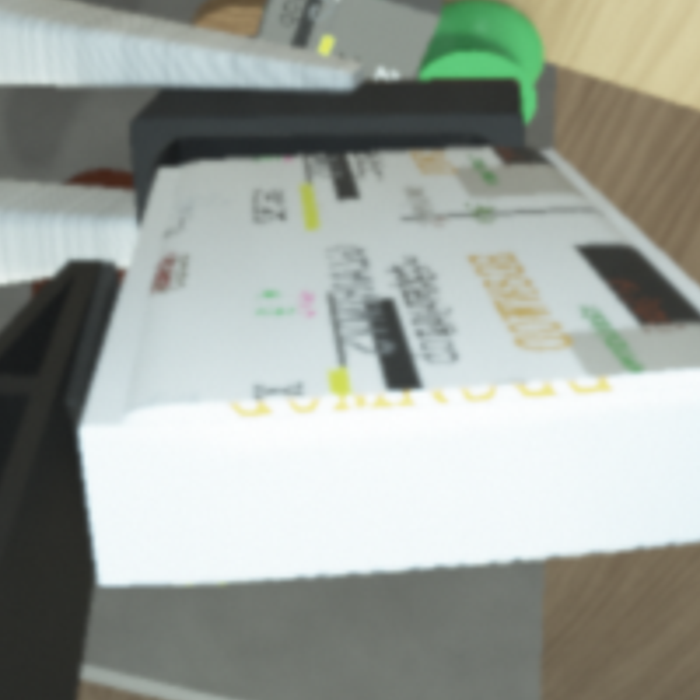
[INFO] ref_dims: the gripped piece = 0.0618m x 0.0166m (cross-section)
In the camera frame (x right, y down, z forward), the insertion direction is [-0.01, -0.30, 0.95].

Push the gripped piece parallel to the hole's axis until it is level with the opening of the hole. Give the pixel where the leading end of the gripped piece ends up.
(377, 150)
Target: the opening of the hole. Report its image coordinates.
(325, 183)
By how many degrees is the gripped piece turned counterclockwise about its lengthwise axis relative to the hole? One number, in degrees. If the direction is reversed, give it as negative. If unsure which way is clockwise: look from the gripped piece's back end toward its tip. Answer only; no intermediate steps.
0
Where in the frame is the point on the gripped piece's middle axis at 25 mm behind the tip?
(376, 247)
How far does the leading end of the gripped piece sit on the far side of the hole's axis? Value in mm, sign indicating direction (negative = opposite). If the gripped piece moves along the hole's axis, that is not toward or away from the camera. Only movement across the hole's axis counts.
-8.8
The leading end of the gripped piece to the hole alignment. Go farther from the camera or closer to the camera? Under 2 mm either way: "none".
farther
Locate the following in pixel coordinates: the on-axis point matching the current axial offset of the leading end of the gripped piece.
(304, 242)
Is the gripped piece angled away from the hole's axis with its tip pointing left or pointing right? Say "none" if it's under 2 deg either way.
left
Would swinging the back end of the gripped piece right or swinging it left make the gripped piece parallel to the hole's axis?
left
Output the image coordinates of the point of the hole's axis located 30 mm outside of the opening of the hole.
(304, 240)
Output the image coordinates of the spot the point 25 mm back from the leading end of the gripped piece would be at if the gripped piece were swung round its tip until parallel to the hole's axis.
(347, 261)
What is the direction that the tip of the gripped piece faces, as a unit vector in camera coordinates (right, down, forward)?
[-0.17, -0.22, 0.96]
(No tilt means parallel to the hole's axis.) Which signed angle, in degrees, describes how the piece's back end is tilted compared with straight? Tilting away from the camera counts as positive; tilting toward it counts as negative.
-7°
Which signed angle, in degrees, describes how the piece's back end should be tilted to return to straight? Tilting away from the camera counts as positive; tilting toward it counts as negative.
+7°
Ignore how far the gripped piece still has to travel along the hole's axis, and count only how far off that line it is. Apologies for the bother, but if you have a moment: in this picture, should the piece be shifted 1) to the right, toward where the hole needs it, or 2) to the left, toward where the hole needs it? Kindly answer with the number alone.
2
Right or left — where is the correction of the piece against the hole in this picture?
Left
